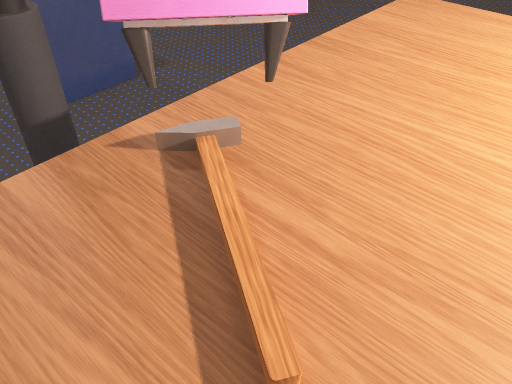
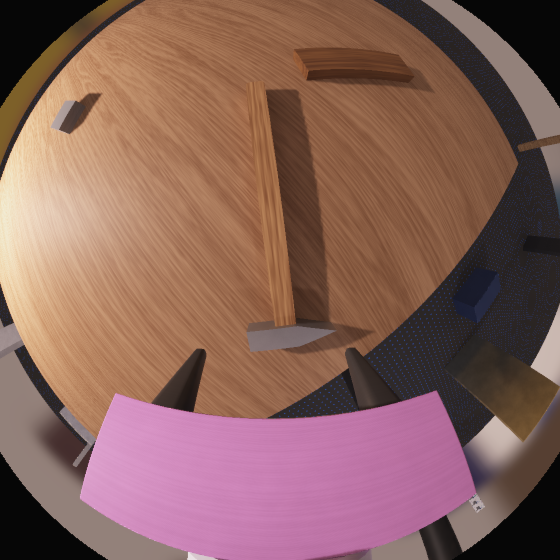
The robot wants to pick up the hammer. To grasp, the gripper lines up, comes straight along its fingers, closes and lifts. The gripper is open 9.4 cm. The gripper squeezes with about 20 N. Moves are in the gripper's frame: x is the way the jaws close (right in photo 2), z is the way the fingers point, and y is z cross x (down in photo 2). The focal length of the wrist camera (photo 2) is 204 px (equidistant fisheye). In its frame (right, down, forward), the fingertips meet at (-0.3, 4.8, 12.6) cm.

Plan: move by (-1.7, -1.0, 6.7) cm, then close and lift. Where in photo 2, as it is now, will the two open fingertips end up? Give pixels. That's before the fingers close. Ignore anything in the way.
(205, 285) and (309, 285)

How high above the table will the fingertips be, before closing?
0.8 cm

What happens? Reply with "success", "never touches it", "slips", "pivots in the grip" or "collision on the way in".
pivots in the grip
